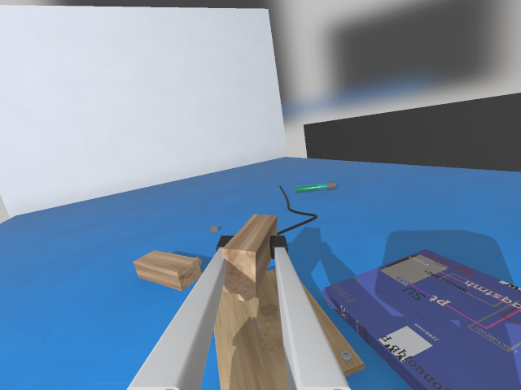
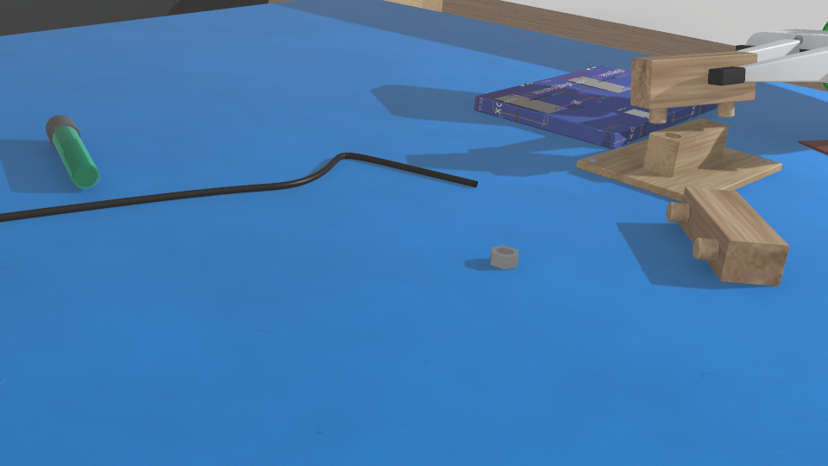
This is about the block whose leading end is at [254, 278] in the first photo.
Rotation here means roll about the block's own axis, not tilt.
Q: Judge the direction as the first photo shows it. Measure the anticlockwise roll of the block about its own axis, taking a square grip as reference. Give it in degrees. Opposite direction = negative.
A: -13

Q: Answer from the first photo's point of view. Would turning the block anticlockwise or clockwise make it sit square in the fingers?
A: anticlockwise
